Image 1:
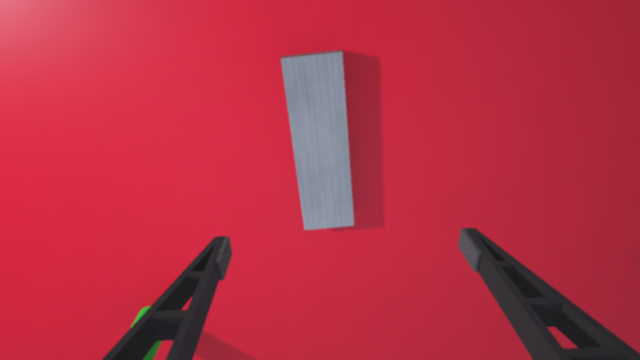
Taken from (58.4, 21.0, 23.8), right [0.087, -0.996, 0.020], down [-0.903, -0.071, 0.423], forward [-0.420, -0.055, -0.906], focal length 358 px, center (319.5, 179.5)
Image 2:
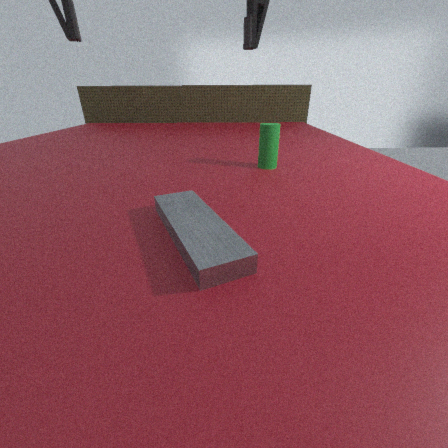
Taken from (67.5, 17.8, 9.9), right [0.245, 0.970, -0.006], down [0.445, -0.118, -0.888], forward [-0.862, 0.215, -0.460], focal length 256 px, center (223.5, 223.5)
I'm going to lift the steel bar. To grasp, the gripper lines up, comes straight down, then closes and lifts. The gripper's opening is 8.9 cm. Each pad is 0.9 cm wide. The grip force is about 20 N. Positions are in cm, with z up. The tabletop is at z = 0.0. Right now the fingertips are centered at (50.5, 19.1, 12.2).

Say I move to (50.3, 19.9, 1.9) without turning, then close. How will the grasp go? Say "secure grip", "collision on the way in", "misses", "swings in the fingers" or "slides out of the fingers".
misses

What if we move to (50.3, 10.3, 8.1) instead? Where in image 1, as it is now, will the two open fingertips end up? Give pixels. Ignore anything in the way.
(423, 211) and (597, 205)

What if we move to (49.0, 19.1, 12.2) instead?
(231, 275) and (449, 267)

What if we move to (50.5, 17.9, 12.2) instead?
(262, 246) and (489, 239)
